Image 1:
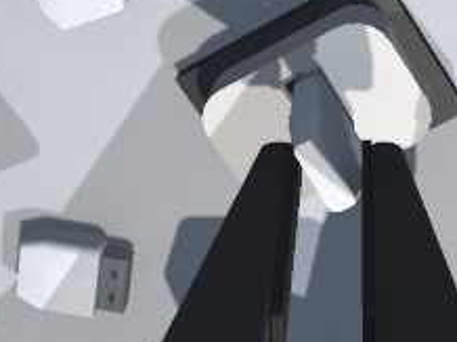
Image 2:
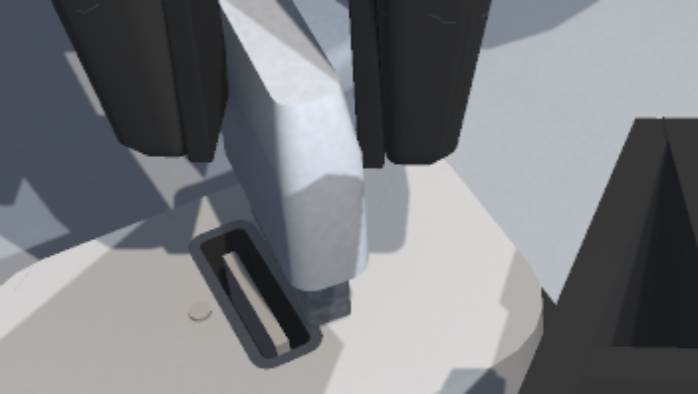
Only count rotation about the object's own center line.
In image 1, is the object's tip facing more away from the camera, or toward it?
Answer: Away
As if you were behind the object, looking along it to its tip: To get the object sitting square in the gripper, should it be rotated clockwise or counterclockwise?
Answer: Clockwise
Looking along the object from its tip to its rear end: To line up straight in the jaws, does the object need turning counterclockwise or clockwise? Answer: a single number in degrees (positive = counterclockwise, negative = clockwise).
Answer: 28
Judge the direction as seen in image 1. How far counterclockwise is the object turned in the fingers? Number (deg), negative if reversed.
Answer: 28
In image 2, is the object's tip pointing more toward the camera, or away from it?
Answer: Away
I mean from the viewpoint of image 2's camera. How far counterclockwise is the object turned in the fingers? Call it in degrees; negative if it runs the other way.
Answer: 28
